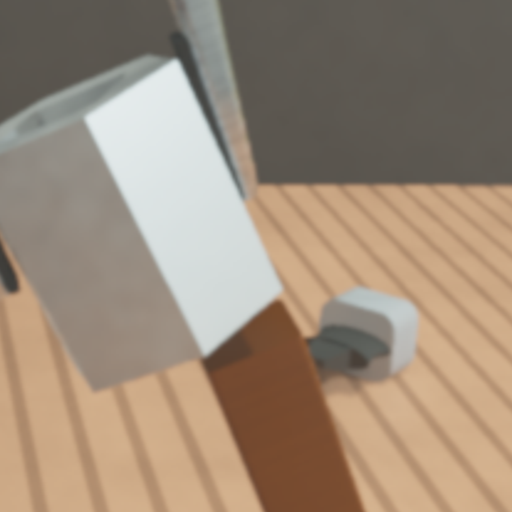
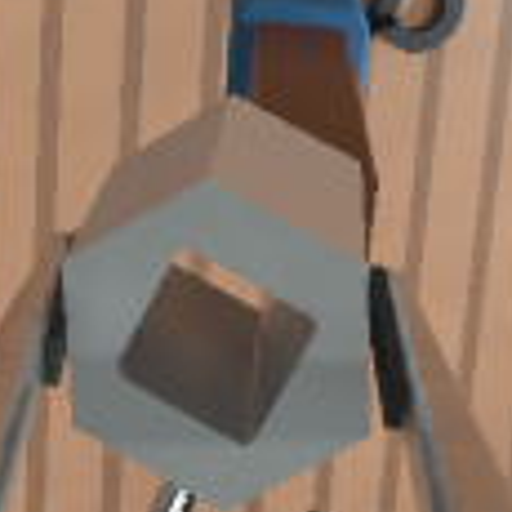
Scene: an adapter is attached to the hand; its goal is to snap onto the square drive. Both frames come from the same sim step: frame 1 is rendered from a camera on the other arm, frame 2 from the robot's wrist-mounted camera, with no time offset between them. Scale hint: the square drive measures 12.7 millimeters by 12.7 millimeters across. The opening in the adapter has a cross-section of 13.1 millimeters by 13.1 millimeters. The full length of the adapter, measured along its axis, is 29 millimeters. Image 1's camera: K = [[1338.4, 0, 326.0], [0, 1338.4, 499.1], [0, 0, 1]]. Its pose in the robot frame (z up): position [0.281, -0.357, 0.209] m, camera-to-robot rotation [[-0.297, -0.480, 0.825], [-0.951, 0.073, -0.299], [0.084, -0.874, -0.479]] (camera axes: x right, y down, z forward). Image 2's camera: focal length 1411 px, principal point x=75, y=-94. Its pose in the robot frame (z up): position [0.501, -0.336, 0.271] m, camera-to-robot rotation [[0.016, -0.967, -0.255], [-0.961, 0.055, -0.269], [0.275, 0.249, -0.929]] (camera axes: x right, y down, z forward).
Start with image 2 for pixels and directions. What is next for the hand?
Swing the adapter's rear end 3° to the right and 7° further from the camera, pivoting on its leading end. Turn it 22° anticlockwise, as seen from its rear end. Move the adapter 7.6 mm to the right and 1.2 mm further from the camera. Then push it straight on.
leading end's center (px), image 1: x=175, y=329
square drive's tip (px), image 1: x=244, y=334
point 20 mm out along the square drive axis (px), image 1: x=188, y=187
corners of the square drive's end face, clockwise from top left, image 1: x=189, y=334, x=281, y=297, x=303, y=335, x=206, y=374
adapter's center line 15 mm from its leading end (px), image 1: x=119, y=219
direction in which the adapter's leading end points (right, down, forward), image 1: [0.39, 0.81, 0.45]
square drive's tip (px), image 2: x=311, y=223
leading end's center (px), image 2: x=239, y=231
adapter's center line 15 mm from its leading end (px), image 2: x=227, y=285
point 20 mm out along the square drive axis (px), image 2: x=321, y=319
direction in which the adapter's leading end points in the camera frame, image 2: [0.18, -0.11, 0.98]
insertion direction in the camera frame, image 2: [0.12, -0.23, 0.97]
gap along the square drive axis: 4.1 mm
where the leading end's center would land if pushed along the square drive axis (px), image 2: x=239, y=213
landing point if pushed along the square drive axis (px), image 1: x=187, y=357
